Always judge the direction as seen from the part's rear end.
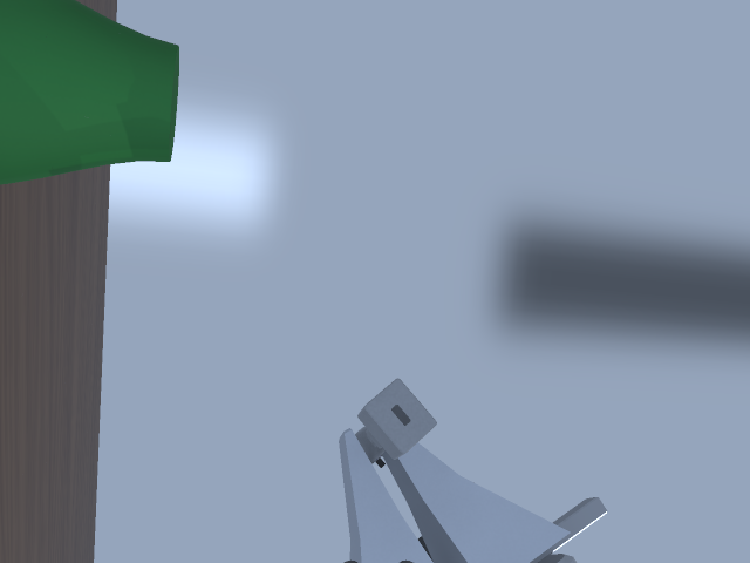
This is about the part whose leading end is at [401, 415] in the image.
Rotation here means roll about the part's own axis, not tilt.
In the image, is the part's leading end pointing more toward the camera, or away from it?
toward

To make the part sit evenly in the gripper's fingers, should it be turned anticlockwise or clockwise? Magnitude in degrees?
11° anticlockwise

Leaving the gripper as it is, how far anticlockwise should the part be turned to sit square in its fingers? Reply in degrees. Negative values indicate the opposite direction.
11
